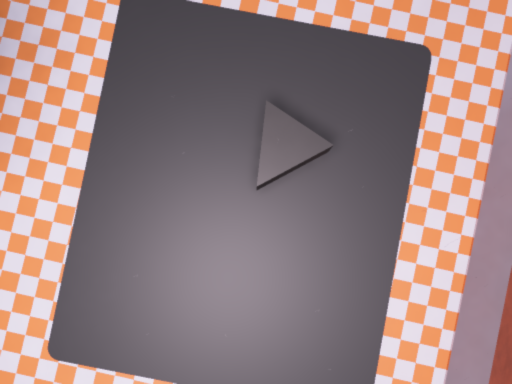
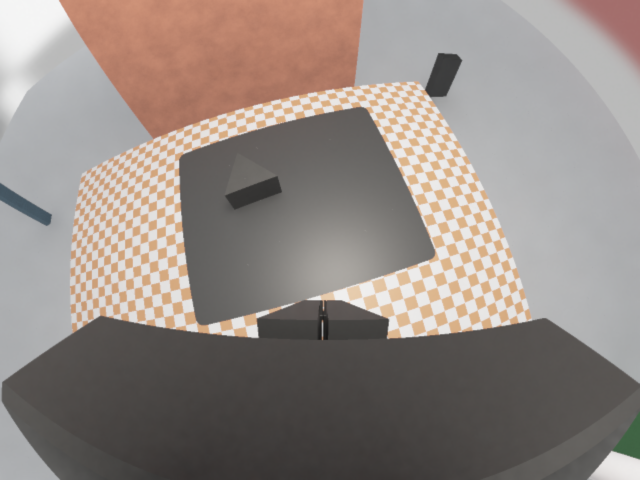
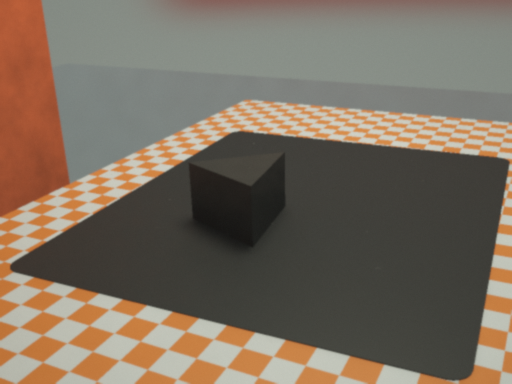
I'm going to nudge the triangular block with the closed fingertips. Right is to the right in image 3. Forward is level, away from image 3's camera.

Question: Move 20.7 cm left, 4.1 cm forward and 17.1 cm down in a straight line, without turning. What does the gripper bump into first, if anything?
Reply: The triangular block
